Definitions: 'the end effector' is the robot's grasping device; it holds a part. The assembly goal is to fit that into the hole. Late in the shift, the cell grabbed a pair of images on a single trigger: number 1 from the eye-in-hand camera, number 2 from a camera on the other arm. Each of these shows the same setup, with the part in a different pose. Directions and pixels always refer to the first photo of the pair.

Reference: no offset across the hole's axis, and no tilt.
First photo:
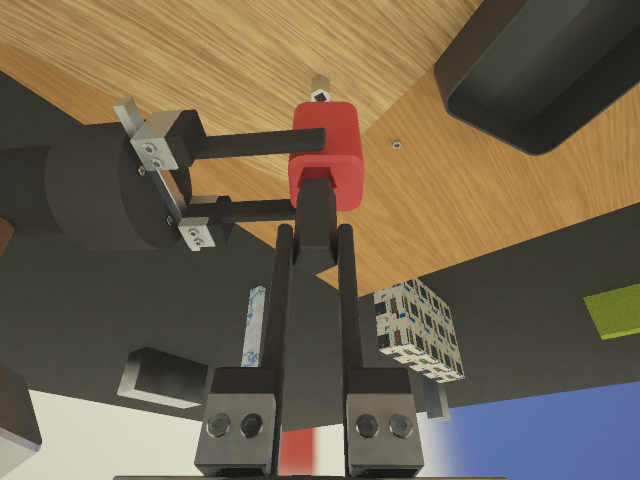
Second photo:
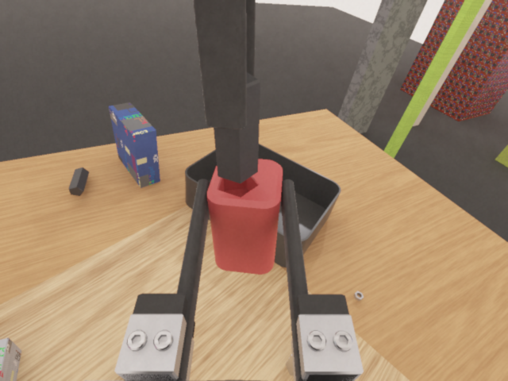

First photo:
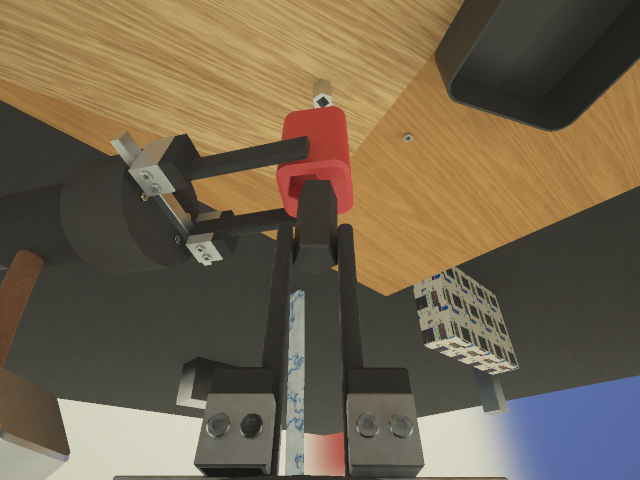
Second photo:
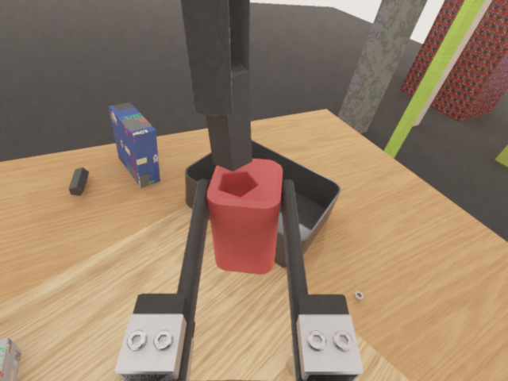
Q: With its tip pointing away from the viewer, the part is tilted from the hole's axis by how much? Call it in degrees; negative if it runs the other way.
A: 2
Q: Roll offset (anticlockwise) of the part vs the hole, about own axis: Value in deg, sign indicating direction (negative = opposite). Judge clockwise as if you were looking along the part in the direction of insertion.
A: -8
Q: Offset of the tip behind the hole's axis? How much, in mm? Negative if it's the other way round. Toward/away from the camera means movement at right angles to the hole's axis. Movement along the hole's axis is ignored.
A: -4
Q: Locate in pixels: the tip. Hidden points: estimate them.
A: [317, 192]
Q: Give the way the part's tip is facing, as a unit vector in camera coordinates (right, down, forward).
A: [0.02, -0.69, 0.72]
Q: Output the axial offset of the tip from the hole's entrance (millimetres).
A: 8 mm

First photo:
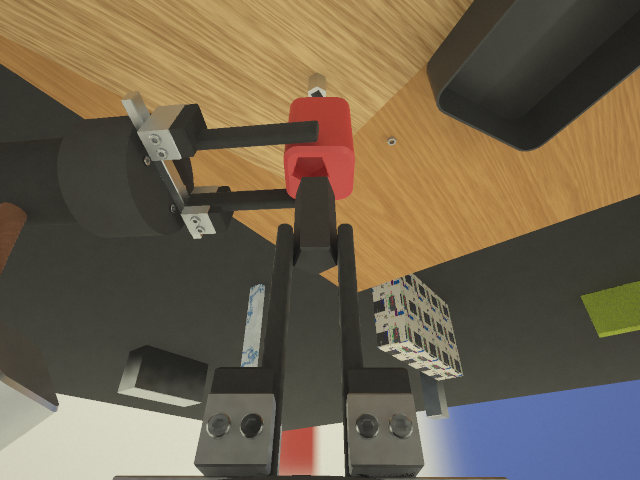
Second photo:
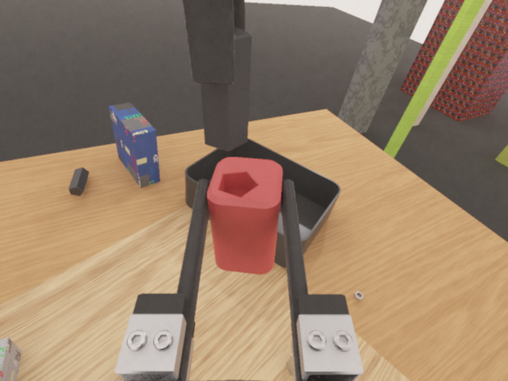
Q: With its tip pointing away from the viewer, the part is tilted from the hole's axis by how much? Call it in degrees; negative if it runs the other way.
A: -2
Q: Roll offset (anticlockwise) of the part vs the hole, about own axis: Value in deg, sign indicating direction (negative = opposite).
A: 0
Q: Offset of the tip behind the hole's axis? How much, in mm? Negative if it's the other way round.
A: -5
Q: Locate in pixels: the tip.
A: [314, 189]
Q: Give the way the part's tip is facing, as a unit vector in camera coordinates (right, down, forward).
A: [-0.01, -0.74, 0.67]
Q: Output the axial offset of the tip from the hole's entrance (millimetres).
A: 22 mm

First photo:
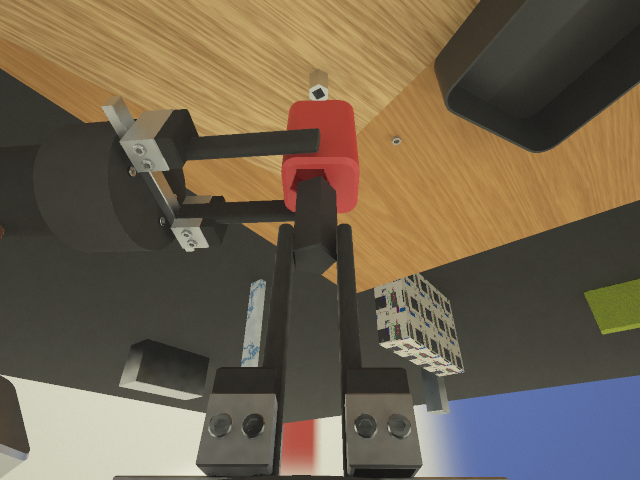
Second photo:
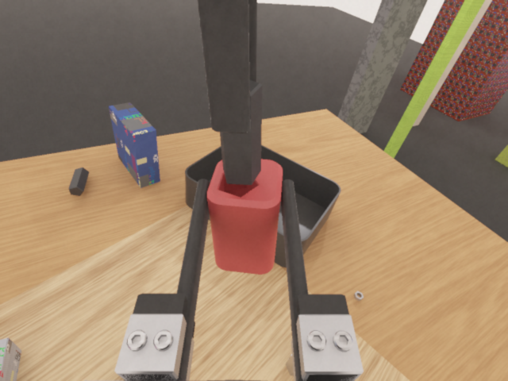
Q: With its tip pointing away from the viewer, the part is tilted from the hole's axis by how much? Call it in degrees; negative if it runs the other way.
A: 1
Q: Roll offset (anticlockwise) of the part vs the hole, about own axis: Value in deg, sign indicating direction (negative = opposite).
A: 20
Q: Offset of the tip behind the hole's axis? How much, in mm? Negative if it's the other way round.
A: 2
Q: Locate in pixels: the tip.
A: [315, 190]
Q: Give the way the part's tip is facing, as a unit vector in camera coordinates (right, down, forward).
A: [0.01, -0.72, 0.69]
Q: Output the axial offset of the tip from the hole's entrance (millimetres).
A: 3 mm
